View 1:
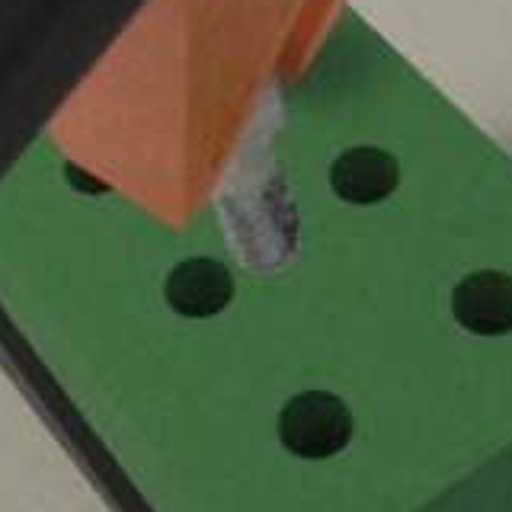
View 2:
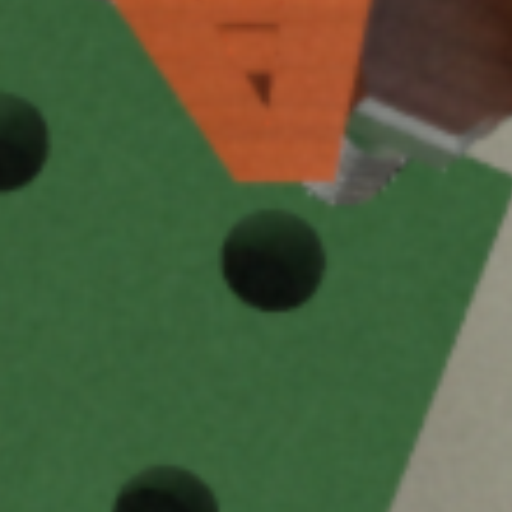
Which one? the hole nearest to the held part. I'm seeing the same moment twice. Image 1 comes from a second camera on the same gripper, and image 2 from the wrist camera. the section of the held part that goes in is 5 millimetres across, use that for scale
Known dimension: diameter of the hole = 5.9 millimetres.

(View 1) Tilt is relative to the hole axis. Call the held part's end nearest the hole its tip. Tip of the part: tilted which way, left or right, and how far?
2° to the right
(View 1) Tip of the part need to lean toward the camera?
Yes
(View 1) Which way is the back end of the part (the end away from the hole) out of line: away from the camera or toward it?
Toward it
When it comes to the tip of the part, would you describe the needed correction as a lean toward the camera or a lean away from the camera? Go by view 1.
Toward
